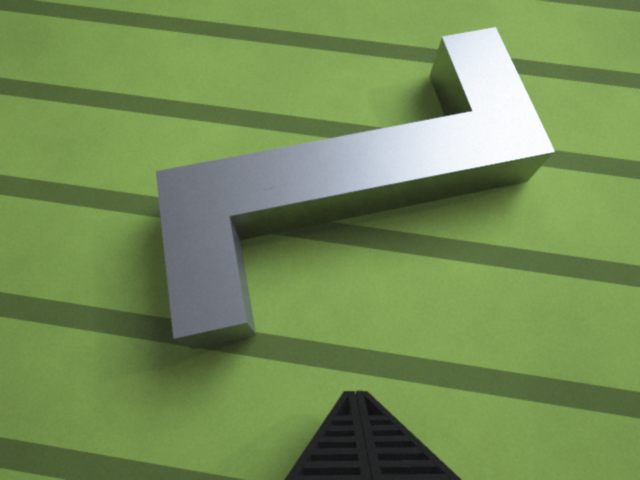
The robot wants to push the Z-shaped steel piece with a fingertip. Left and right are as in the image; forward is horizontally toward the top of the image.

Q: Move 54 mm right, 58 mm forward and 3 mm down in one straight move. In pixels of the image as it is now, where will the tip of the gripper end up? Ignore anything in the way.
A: [518, 209]

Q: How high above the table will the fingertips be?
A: 7 mm

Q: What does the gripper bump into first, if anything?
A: Nothing

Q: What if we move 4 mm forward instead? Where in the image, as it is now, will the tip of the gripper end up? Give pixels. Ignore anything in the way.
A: [354, 384]

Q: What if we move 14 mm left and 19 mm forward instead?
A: [304, 329]
